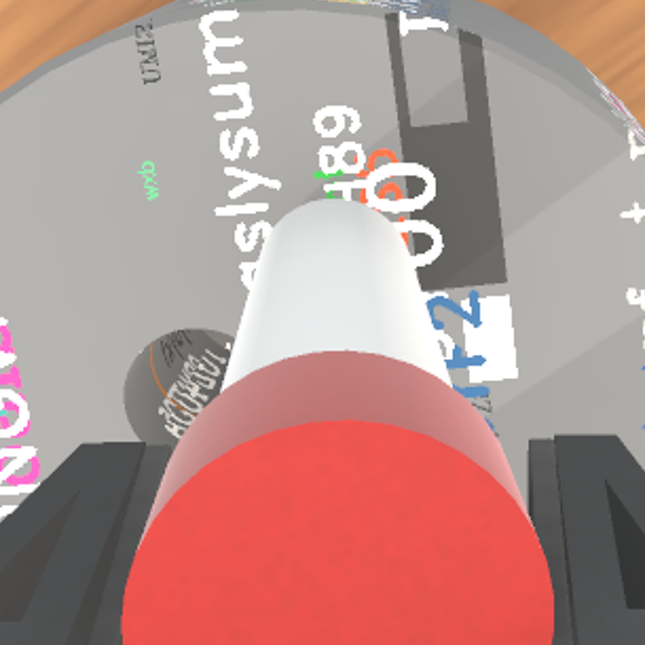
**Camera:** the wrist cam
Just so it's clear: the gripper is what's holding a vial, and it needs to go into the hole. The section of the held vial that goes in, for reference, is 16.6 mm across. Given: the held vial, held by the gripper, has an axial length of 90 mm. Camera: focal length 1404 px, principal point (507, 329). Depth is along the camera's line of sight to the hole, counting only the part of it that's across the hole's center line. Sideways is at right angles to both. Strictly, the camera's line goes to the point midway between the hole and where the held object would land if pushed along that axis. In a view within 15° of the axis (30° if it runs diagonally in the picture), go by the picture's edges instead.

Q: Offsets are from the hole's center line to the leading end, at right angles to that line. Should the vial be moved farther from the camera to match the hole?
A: Yes
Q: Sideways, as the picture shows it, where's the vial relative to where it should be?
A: Too far right
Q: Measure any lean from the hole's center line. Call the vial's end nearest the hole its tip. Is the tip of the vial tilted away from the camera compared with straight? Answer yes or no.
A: yes
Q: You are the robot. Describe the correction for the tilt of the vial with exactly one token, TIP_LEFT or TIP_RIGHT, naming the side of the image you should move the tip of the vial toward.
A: TIP_RIGHT
